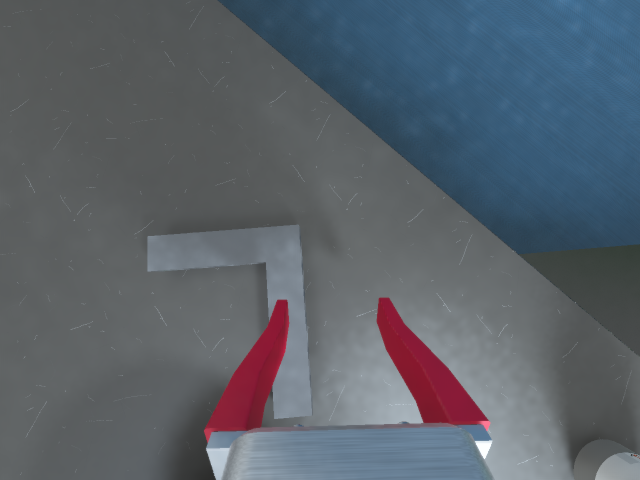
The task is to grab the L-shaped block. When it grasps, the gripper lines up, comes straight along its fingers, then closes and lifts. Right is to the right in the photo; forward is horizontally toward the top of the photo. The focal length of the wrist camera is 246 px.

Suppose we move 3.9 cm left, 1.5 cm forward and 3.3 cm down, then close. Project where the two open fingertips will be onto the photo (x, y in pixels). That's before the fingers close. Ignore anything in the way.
(244, 286) and (318, 284)

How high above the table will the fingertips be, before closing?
1.9 cm

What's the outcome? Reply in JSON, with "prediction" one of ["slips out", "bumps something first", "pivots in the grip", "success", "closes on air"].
{"prediction": "success"}

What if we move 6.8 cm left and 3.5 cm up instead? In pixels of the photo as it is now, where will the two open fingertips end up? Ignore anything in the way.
(148, 323) and (262, 320)

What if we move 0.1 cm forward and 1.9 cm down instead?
(291, 306) and (371, 305)
